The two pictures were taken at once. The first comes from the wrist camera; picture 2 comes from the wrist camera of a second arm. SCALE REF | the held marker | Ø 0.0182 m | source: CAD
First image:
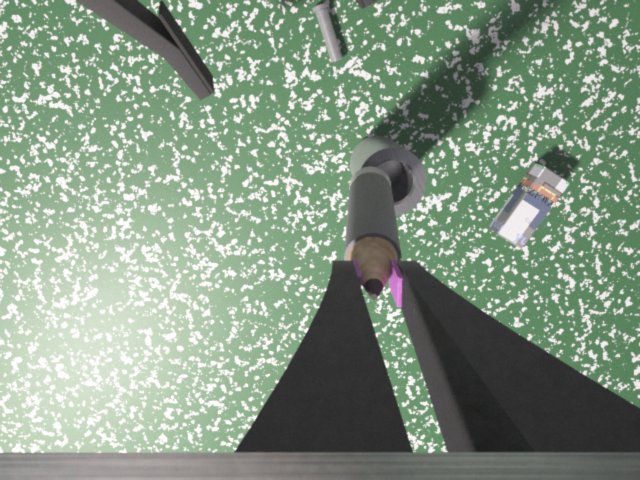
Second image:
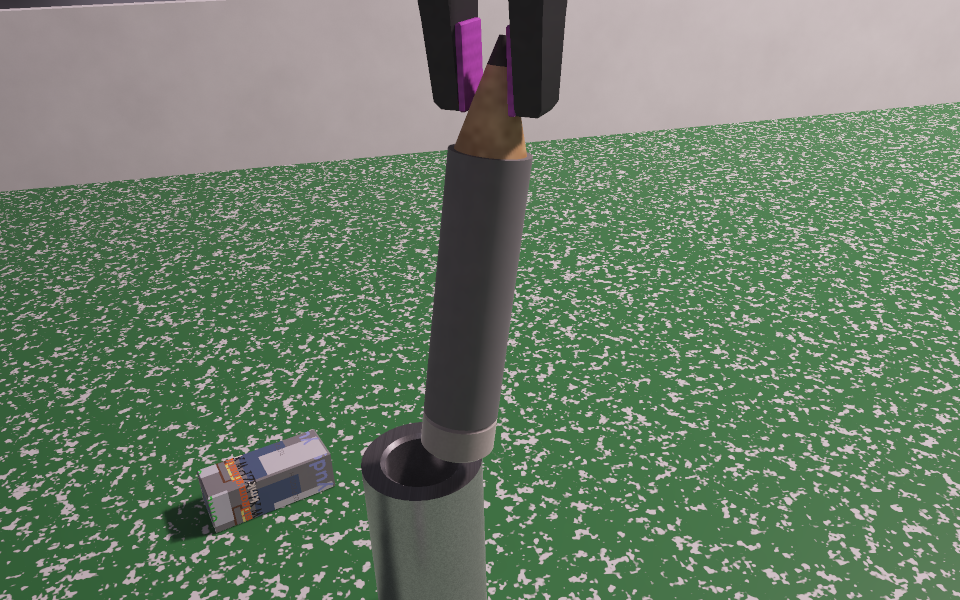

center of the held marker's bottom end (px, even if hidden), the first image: [370, 185]
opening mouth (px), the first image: [392, 182]
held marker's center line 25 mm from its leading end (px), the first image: [370, 205]
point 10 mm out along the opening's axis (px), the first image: [395, 186]
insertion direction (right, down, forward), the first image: [0.00, -0.27, 0.96]
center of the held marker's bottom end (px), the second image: [457, 444]
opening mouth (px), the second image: [421, 458]
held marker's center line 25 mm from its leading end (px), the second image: [467, 354]
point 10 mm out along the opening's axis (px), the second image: [419, 427]
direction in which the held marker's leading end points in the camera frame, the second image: [-0.11, 0.92, 0.37]
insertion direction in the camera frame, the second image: [0.03, 0.89, 0.46]
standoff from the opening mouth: 8.2 mm
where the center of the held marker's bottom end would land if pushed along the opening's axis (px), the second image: [458, 469]
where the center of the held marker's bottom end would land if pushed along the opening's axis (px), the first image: [368, 182]
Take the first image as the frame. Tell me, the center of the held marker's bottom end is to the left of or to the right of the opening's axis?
left
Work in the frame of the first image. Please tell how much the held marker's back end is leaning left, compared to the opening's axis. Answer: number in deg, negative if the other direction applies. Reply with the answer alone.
4
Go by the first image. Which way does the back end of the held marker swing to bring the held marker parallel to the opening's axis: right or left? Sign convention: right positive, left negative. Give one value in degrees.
4
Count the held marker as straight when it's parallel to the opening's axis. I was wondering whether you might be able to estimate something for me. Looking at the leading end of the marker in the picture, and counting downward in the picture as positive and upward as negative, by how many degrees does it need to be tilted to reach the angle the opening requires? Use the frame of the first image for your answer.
+9°
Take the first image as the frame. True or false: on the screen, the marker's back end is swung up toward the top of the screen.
False
